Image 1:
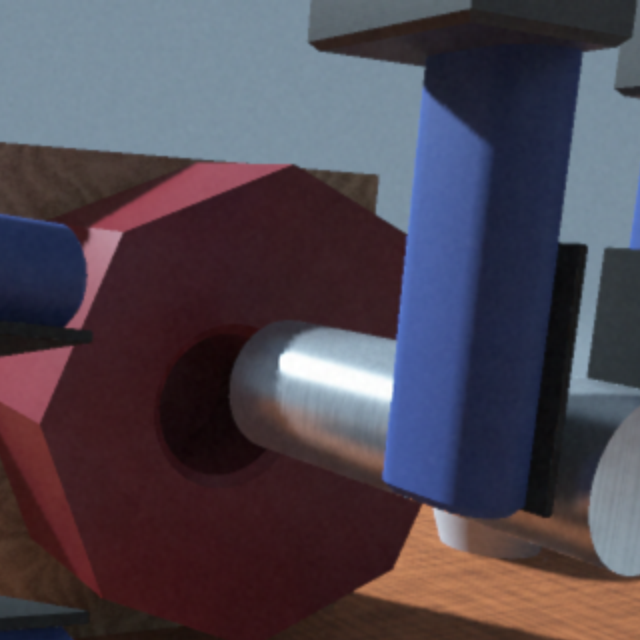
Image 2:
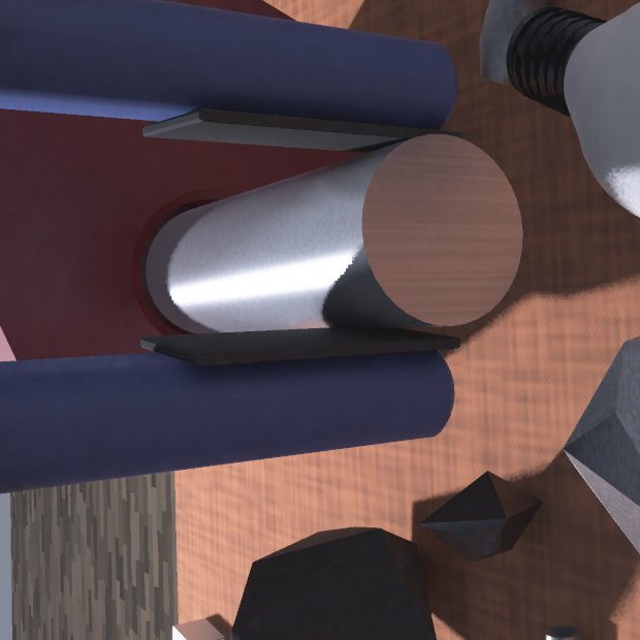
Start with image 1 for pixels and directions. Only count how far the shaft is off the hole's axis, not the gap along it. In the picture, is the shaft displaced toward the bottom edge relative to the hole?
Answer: No

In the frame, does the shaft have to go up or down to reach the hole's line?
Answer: It has to go down in the frame.

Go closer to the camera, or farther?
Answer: Farther.

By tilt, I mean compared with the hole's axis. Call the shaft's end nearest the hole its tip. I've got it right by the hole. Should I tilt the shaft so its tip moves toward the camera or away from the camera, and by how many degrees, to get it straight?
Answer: Tip away from the camera, 5°

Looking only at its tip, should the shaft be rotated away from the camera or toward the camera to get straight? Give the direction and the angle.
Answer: Away from the camera, 5°

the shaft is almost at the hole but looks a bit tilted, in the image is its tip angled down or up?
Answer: its tip is angled down.
